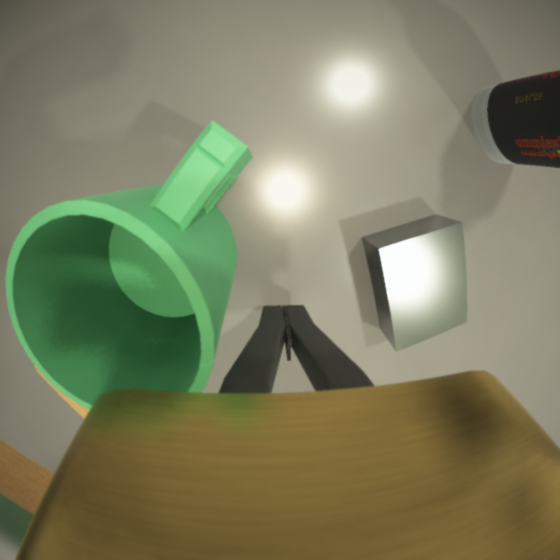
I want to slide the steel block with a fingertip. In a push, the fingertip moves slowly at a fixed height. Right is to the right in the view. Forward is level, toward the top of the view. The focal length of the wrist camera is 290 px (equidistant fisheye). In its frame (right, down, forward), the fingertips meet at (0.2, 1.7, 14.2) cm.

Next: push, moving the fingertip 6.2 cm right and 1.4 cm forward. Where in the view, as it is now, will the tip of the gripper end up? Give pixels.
(403, 284)

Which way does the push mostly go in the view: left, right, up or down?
right

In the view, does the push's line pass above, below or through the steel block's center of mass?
Through it

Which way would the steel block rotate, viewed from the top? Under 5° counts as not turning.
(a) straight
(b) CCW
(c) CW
a

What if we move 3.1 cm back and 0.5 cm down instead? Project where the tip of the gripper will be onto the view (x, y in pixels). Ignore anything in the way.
(282, 360)
